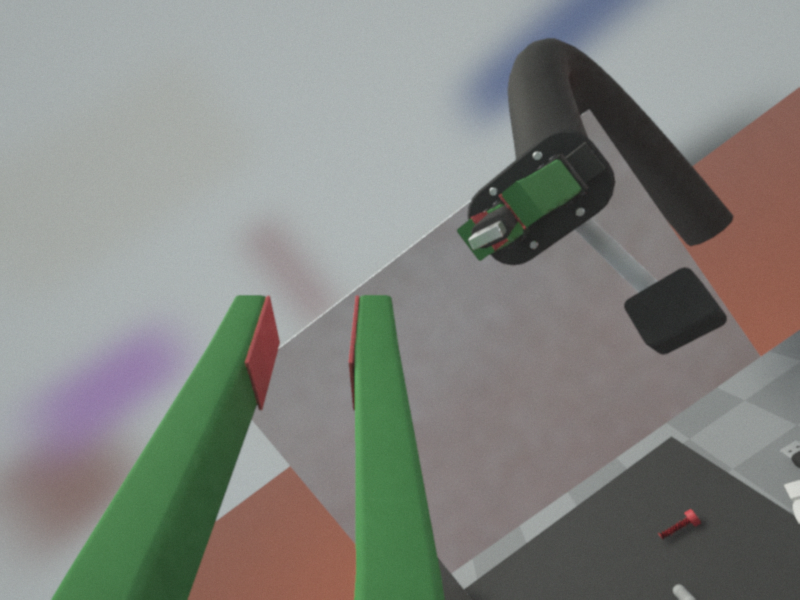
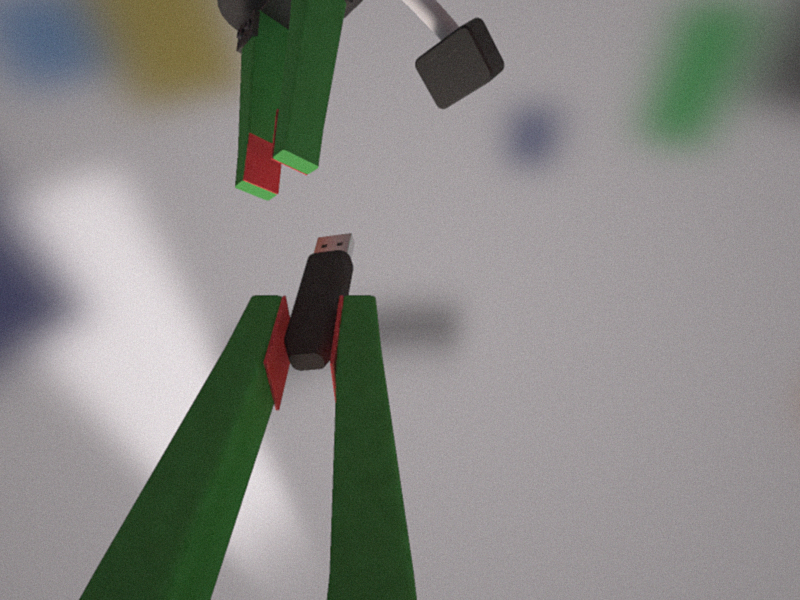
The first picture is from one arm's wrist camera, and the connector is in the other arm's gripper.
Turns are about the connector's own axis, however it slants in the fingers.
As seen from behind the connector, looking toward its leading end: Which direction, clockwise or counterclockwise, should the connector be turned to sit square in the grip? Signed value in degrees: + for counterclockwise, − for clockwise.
-11
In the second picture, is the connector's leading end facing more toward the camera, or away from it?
Away
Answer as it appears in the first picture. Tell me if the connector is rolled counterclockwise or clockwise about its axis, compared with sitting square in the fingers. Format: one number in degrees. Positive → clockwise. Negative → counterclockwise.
11
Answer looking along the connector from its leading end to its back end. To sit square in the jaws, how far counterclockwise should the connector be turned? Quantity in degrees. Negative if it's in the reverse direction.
11
